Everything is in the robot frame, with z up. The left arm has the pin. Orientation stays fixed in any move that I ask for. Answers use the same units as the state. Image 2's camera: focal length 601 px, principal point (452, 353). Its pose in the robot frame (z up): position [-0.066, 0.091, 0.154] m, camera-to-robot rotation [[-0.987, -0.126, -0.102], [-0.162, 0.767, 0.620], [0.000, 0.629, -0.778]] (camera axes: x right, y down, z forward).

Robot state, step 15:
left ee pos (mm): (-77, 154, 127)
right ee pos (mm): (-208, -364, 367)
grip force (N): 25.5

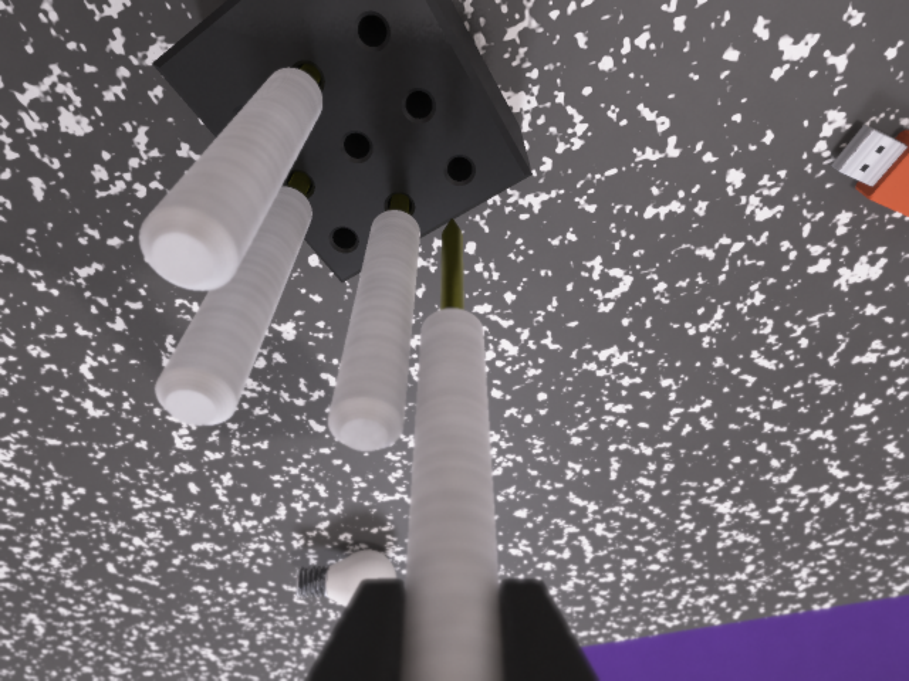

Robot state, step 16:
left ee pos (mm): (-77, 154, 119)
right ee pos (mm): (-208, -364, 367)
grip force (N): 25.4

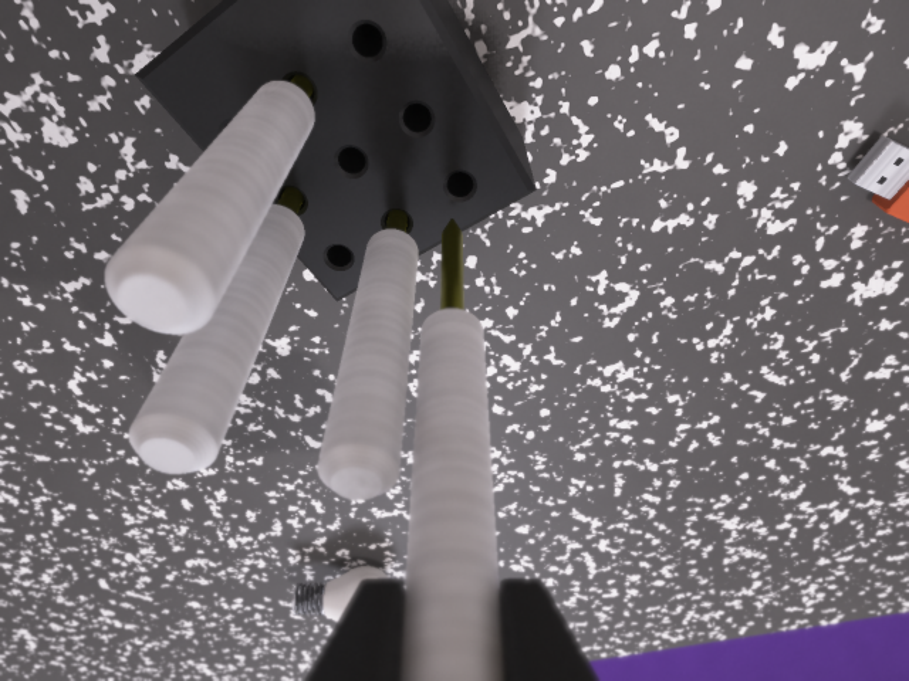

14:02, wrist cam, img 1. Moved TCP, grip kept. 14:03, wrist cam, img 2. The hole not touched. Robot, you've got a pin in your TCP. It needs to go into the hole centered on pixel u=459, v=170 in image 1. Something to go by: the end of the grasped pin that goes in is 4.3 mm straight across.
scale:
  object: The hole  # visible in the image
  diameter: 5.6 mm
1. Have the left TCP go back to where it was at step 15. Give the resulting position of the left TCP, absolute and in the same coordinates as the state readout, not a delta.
(-77, 154, 127)
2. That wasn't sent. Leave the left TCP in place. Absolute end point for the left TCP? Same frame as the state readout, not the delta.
(-77, 154, 119)
